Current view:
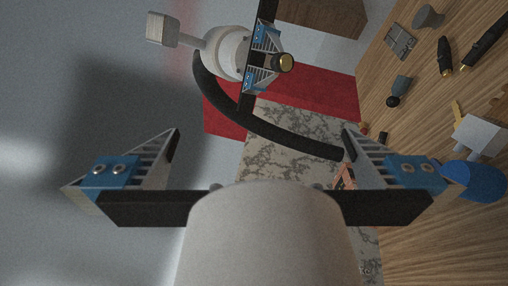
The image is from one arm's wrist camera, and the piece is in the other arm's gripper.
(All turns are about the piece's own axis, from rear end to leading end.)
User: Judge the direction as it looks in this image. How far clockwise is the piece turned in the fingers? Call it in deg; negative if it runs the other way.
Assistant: -18
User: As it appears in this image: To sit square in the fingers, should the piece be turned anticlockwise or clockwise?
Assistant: clockwise
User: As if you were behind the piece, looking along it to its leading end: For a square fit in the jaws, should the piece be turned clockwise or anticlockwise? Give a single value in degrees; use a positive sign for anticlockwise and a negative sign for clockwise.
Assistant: 18
